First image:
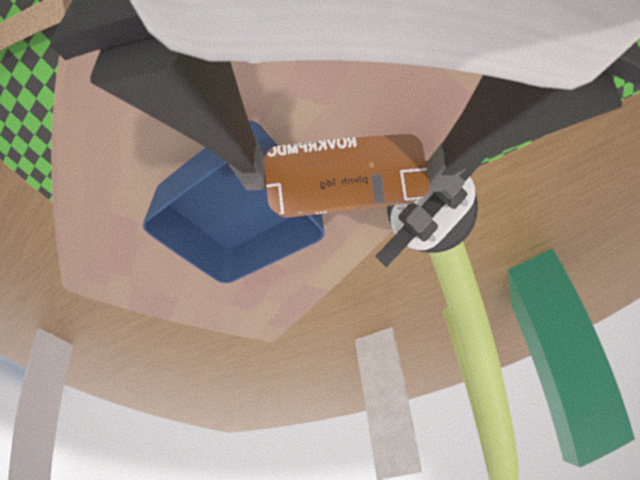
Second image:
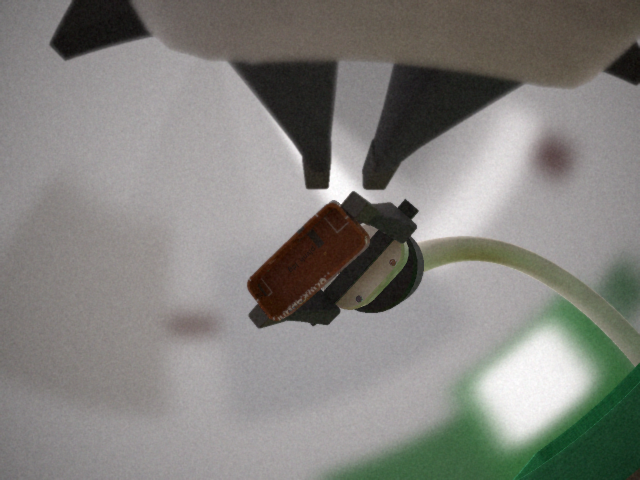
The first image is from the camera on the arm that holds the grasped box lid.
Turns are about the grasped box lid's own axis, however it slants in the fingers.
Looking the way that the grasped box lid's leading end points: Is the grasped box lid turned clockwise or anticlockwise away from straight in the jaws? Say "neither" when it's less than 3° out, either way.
anticlockwise
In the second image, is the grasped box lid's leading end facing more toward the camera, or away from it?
toward
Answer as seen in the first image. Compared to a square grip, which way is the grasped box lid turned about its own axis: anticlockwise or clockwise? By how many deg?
anticlockwise, 7°
